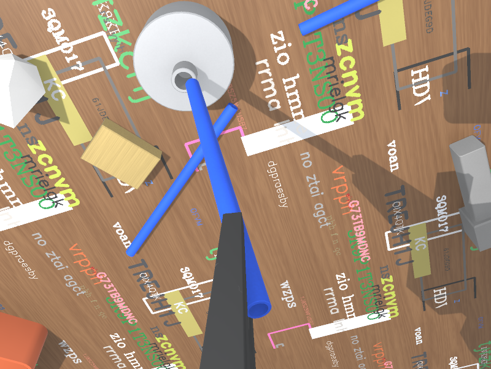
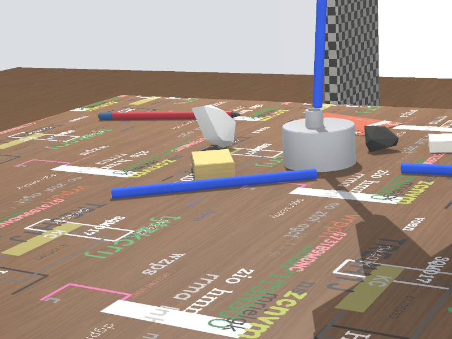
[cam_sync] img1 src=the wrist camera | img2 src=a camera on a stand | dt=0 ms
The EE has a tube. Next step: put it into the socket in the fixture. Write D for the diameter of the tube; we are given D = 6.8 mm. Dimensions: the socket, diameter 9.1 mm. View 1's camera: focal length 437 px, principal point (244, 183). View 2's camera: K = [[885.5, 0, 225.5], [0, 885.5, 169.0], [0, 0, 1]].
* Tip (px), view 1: (192, 84)
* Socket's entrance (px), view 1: (183, 80)
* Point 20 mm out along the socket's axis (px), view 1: (181, 95)
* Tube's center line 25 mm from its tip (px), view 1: (199, 107)
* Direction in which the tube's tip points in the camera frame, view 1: [-0.21, -0.58, 0.78]
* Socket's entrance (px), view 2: (314, 109)
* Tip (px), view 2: (317, 106)
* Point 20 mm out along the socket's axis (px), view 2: (313, 81)
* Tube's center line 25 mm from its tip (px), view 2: (318, 71)
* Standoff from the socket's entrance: 2.7 mm
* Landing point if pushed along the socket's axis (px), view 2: (317, 110)
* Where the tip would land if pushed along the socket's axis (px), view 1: (192, 82)
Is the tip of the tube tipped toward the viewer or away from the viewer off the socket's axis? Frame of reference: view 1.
Toward
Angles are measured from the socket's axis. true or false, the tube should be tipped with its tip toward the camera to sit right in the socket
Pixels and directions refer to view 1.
false
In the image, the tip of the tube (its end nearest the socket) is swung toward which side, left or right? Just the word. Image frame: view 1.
left
